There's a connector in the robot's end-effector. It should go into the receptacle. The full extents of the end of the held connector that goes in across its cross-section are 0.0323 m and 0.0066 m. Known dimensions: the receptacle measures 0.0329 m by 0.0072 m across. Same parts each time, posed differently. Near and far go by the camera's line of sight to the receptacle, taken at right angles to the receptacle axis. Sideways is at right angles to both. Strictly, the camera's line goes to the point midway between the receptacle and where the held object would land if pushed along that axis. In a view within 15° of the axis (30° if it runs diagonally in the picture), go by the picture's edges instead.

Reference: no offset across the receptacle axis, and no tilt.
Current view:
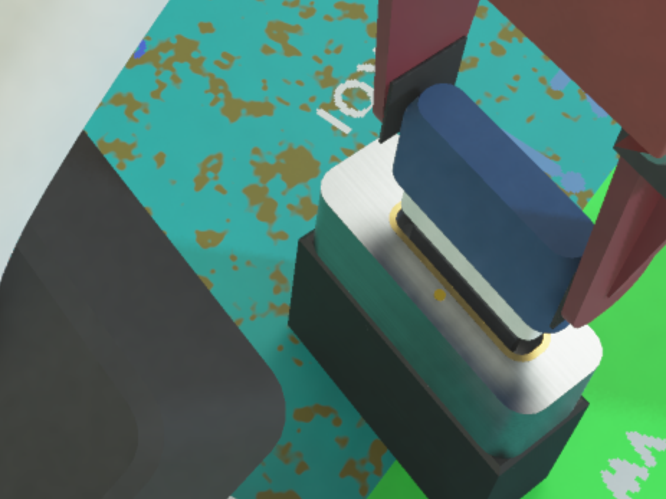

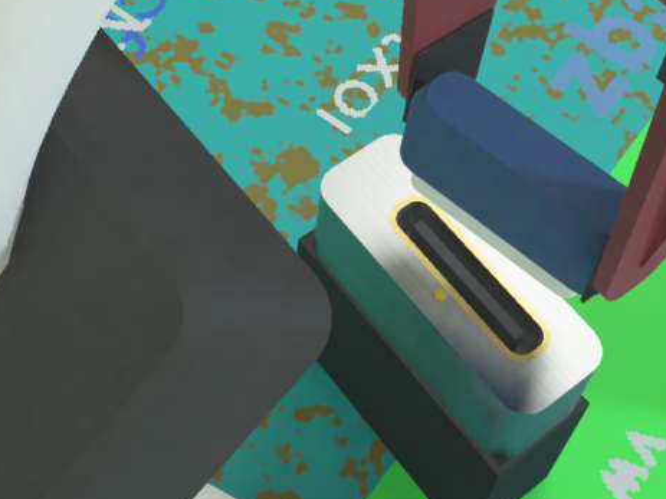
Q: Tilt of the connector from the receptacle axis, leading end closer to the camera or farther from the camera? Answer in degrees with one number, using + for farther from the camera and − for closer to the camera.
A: 7
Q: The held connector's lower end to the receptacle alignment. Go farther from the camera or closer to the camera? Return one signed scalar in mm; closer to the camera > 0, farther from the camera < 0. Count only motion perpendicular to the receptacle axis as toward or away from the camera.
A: 2.9
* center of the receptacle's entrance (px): (467, 275)
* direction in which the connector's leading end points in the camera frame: [0.00, 0.51, 0.86]

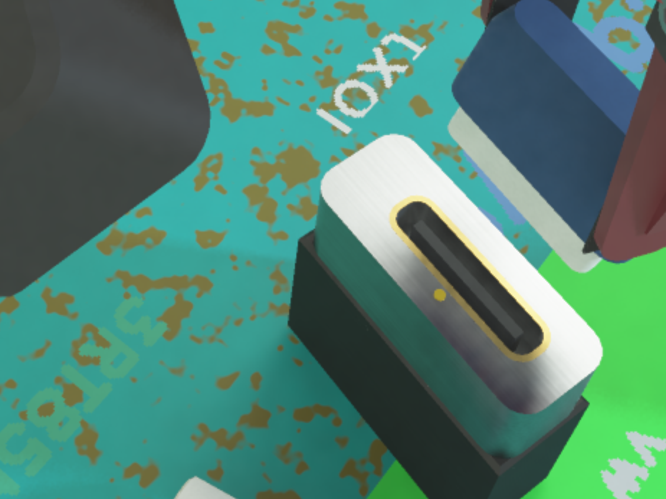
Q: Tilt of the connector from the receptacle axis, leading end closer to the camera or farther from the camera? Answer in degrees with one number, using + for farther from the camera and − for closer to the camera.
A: -7
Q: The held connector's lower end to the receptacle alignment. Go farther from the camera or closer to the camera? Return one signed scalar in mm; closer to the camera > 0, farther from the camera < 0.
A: 7.5
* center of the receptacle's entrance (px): (467, 275)
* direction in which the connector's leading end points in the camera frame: [-0.24, 0.62, 0.75]

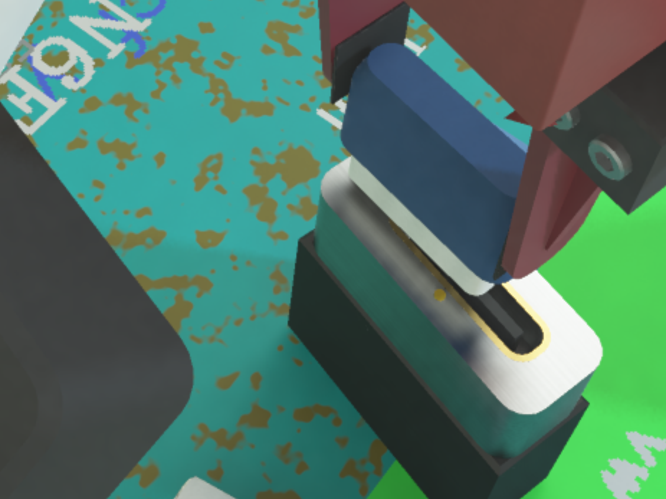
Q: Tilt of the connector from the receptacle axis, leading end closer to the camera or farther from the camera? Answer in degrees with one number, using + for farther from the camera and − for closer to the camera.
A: -5
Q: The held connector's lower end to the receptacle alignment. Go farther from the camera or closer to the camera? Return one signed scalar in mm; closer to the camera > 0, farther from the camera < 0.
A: 4.7
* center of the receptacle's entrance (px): (467, 275)
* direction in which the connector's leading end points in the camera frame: [-0.07, 0.67, 0.74]

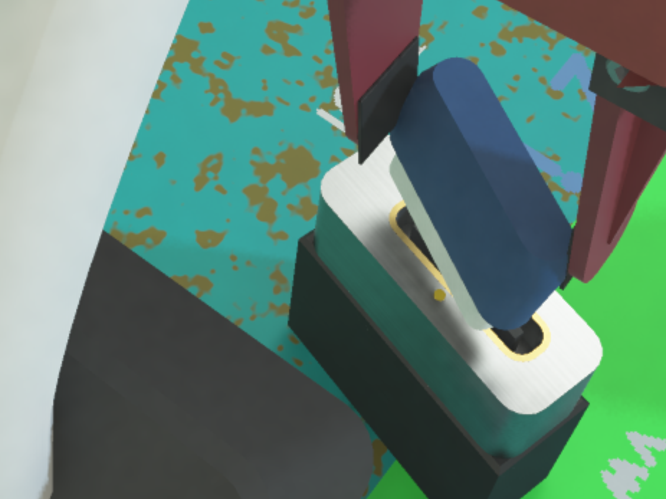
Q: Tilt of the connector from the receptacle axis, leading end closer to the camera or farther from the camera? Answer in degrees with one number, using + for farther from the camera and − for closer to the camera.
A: 0
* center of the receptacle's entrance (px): (467, 275)
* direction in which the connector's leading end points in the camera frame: [-0.16, 0.56, 0.81]

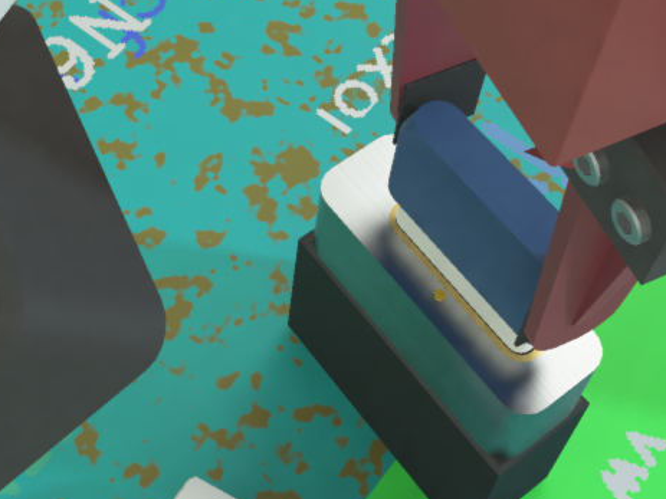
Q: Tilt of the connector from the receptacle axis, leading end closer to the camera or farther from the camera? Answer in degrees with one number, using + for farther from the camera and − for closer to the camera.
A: 0
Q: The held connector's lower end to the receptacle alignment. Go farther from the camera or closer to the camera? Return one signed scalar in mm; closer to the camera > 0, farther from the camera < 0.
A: -0.1
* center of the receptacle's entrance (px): (467, 275)
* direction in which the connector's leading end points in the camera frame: [-0.02, 0.62, 0.79]

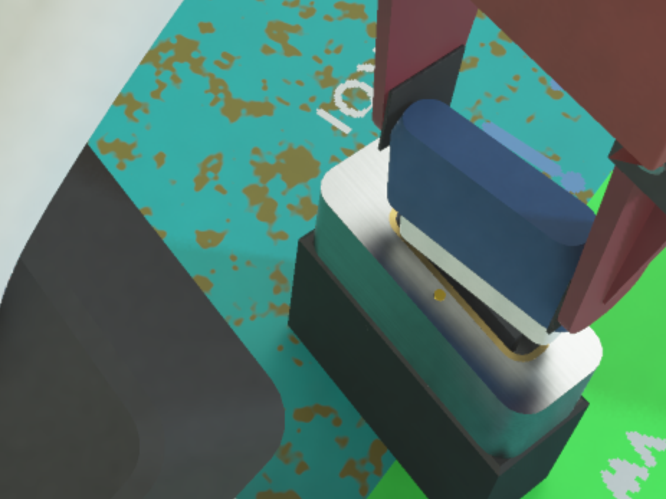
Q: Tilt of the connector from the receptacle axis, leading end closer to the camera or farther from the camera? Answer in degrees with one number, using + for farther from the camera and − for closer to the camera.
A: -3
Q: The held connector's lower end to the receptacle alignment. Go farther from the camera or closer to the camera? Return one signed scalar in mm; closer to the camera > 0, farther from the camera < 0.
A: -1.1
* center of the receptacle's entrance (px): (467, 275)
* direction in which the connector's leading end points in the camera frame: [0.04, 0.68, 0.73]
